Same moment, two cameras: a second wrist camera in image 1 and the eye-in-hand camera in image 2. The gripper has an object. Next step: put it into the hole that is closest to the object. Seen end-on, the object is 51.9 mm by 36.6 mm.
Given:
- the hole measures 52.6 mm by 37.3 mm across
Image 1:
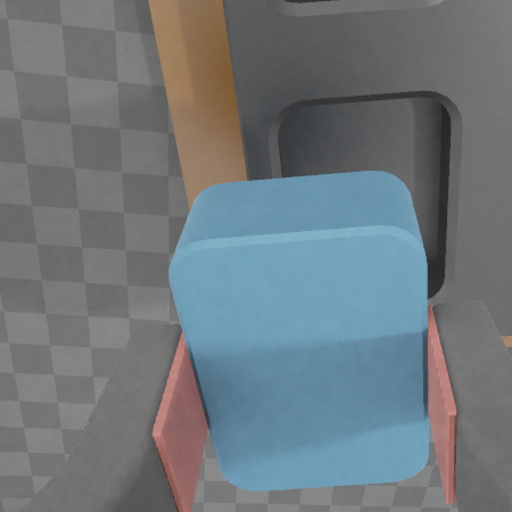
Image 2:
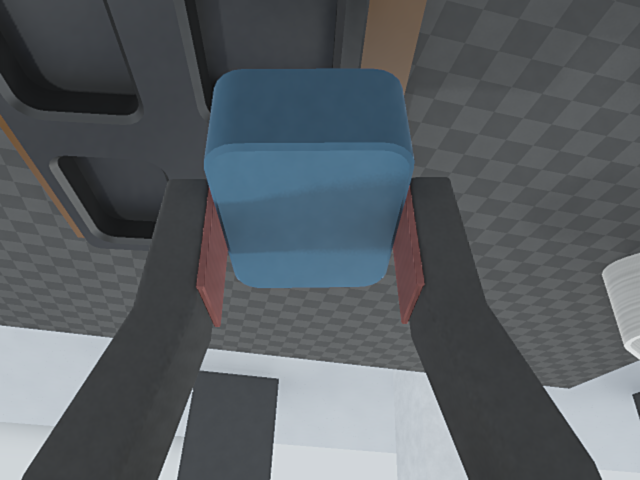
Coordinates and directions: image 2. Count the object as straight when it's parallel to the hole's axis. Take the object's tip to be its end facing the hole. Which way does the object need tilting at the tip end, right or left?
Right

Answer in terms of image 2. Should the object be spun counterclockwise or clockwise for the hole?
Clockwise

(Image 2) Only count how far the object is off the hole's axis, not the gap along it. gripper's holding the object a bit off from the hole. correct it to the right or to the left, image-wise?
to the left
